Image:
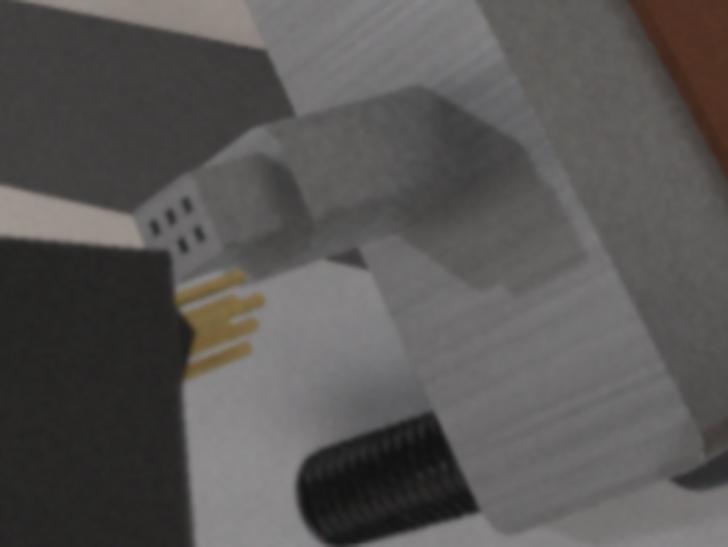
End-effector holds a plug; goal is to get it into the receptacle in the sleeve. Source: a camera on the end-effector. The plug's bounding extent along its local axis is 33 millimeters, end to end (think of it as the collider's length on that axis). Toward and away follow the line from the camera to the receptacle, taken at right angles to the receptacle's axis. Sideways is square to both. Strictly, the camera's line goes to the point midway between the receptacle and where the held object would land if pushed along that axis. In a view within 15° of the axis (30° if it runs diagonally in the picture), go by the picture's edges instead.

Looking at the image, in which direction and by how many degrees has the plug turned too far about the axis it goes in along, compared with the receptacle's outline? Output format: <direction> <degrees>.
counterclockwise 29
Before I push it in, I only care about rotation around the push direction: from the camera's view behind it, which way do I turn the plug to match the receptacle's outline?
Clockwise
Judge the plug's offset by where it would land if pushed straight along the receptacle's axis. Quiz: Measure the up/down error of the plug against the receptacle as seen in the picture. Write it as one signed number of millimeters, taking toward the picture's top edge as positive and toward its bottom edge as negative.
-7.5 mm
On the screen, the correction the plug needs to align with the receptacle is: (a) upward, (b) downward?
(a) upward
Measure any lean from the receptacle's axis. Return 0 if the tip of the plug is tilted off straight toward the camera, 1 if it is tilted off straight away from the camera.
0
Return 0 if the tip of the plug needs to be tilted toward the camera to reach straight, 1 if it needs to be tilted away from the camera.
1
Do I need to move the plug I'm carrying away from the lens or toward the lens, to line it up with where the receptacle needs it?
I need to move it away from the lens.
